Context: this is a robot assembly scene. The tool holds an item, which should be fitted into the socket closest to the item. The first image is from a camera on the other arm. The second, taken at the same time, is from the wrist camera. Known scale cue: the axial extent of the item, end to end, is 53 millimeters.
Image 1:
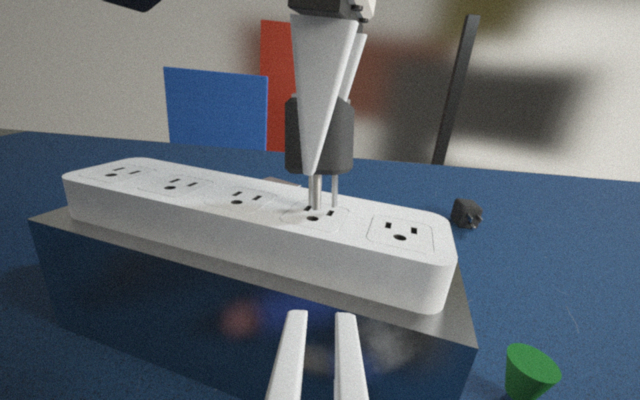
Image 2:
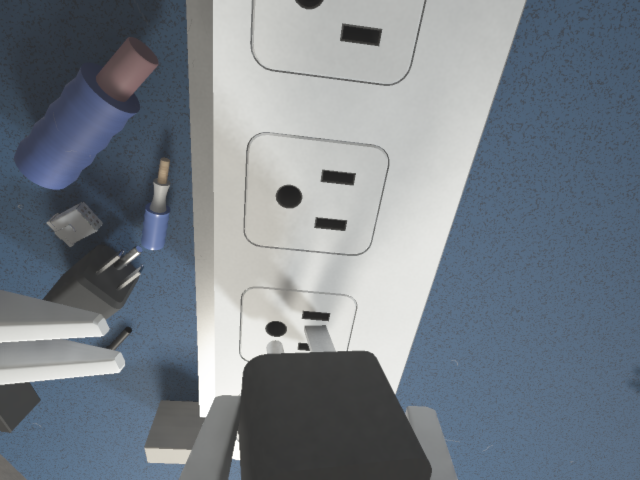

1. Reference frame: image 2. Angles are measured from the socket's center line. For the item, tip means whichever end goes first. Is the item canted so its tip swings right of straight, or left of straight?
Left
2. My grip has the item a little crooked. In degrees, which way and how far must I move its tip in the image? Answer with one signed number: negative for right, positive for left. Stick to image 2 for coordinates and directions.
-11°
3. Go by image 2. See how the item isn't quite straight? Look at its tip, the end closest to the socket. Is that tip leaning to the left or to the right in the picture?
Left
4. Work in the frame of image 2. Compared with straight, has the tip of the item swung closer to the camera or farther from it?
farther
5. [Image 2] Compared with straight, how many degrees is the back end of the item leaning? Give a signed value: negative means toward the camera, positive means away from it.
-7°
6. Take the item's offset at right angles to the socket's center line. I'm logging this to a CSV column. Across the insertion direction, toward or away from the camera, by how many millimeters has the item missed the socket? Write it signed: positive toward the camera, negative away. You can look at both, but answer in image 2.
-1.7
